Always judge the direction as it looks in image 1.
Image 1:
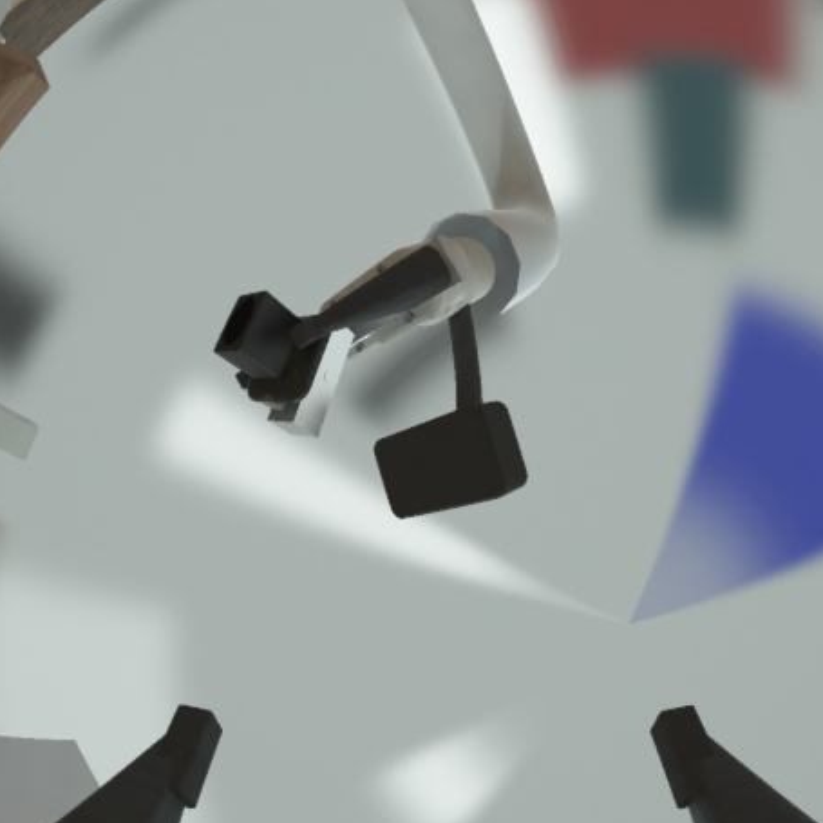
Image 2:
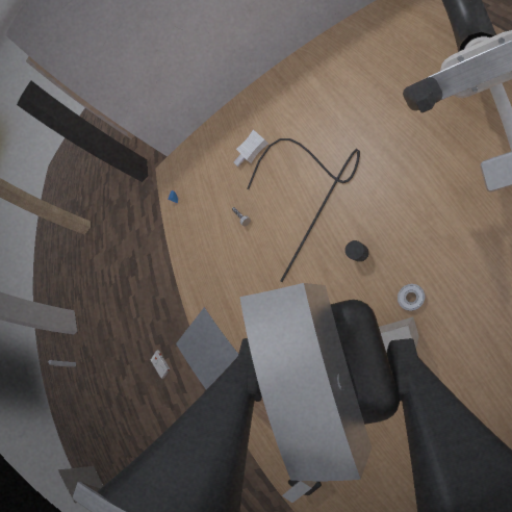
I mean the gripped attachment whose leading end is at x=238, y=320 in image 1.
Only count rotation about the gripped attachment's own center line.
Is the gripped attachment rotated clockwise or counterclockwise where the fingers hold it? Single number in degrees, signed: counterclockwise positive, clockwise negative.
-15
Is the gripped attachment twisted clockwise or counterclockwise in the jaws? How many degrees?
15° clockwise
